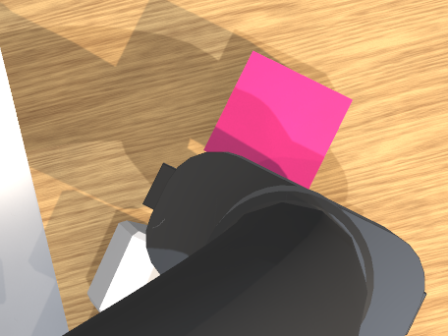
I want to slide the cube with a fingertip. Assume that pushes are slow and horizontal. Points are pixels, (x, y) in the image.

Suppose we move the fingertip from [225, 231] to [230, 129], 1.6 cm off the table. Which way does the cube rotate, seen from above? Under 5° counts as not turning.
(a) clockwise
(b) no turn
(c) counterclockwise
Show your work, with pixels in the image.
In the image, it goes mostly up.
The center of mass is at [278, 126].
The push's line passes left of the center of mass.
Pushing up, left of the center of mass, turns it clockwise.
Answer: a
